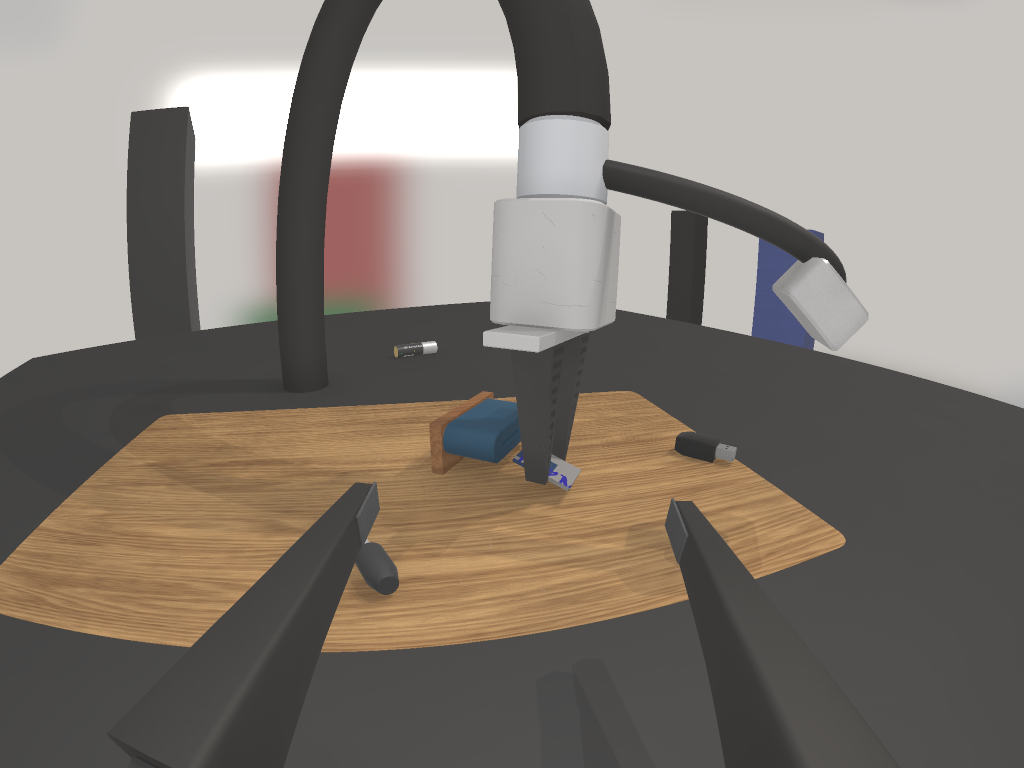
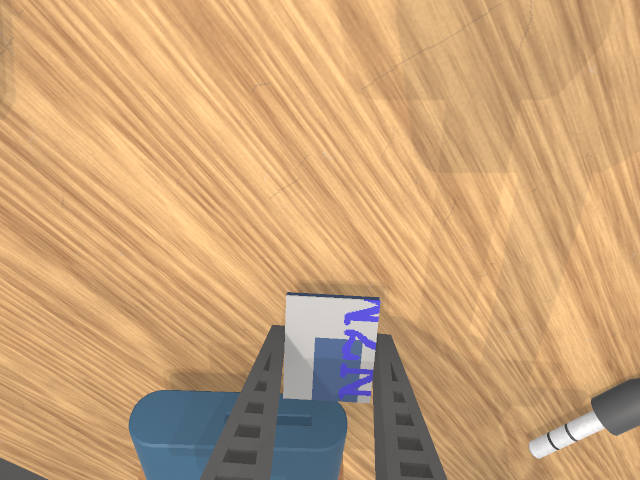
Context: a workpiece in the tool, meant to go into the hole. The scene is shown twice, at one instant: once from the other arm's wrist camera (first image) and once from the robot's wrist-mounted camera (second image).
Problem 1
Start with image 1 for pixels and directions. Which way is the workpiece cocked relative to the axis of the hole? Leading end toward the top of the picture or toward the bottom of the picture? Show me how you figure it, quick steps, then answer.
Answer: Leading end at [521, 451]
30 mm back along its center line: [571, 478]
If it were straight, that would be at [576, 461]
The difference has a component of 18.2 px toward the bottom of the picture
At about 1.96 px/mm, that's 18.2 / 1.96 = 9.3 mm
Its tail end leans asin(9.3 / 30) = 18° that way, so its leading end points toward the top of the picture
Final answer: up
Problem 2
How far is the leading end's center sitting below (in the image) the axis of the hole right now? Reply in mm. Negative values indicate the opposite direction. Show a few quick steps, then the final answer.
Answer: Leading end at [521, 451], hole at [511, 437]
Gap along the axis ≈ 12.6 mm
Pushed straight in, it lands at [499, 447]
Its miss has a component of 11.7 px toward the bottom of the picture
Scale that way ≈ 1.82 px/mm
Offset = 11.7 / 1.82 = 6.4 mm
Final answer: 6.4
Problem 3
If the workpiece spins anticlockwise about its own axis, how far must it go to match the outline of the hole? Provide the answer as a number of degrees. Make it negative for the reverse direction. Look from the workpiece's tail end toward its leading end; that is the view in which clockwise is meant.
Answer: 3
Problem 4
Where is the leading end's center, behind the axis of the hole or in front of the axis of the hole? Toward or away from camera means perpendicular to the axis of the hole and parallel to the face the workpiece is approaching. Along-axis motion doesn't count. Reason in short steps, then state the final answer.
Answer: Image 1: leading end at [521, 451], hole at [511, 437]
Image 2: leading end at [326, 398], hole at [268, 419]
Let g be the gap along the axis, d the offset away from image 1's camera, and s the offset downward in image 1
s ≈ 6.4 mm
In image 1 it looks 6.4 mm out along the axis: 0.93 g + 0.36 d = 6.4
In image 2 it looks 16.1 mm across the axis (right is positive): -0.87 d + 0.5 s = 16.1
Solving: g = 12.6 mm, d = -14.8 mm
Final answer: in front
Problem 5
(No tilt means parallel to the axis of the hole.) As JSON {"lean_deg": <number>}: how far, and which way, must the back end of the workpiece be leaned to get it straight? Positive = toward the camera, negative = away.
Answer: {"lean_deg": 9}
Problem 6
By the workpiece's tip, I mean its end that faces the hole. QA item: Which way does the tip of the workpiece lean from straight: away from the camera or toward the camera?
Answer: The tip leans 9° toward the camera.
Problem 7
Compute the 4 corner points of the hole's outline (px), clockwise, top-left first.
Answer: [502, 443], [519, 428], [519, 432], [502, 447]
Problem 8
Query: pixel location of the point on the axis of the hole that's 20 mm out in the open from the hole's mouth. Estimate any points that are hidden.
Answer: [544, 443]
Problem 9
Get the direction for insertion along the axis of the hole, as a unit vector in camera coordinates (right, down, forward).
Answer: [-0.92, -0.12, 0.37]
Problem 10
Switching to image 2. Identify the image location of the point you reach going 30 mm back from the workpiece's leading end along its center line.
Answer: [332, 303]
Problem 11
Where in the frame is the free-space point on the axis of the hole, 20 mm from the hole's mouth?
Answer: [268, 380]
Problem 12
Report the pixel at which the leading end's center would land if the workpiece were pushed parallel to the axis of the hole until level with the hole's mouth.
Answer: [323, 422]
